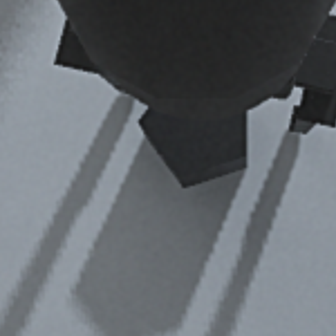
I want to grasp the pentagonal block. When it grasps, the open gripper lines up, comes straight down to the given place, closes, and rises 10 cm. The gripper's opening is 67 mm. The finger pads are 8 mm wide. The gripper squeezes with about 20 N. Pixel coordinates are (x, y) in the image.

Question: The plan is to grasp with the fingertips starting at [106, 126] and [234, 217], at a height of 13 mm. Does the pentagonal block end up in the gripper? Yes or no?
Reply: No
